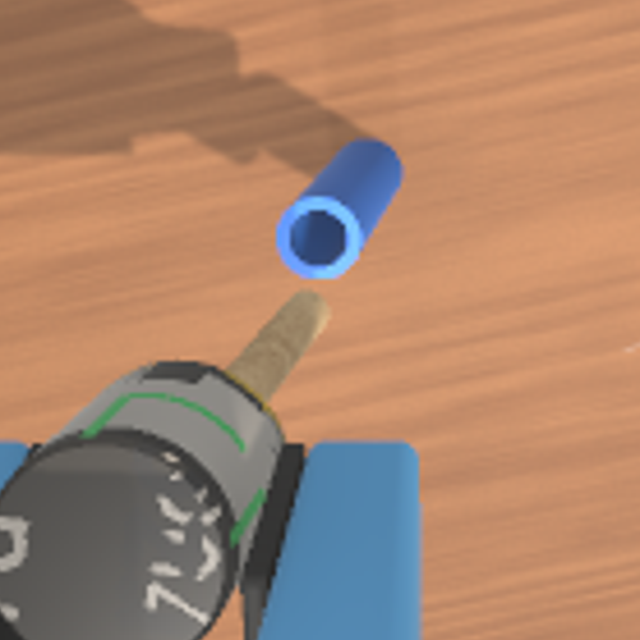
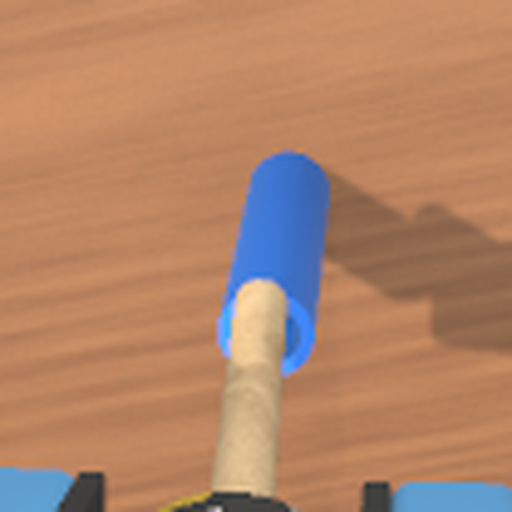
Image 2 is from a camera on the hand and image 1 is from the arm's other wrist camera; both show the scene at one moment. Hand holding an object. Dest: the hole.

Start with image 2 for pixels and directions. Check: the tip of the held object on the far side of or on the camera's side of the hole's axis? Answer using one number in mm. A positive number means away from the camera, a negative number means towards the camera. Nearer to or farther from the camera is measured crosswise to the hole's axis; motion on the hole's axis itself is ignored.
-6
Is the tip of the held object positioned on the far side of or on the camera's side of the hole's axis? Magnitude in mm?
6 mm to the camera's side
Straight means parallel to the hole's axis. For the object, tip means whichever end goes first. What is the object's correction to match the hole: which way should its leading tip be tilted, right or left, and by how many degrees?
Right, 2 degrees
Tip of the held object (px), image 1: [307, 312]
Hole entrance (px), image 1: [318, 238]
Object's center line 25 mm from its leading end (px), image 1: [247, 385]
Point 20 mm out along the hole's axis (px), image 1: [282, 287]
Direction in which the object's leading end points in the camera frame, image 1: [0.05, -0.11, 0.99]
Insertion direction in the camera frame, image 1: [0.02, -0.13, 0.99]
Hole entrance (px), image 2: [266, 334]
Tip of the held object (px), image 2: [261, 303]
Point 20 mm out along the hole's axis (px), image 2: [249, 437]
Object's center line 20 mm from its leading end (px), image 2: [250, 414]
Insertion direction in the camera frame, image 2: [0.00, -0.53, 0.85]
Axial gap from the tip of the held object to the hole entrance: 7 mm
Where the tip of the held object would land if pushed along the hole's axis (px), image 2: [266, 272]
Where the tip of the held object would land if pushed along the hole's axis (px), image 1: [318, 294]
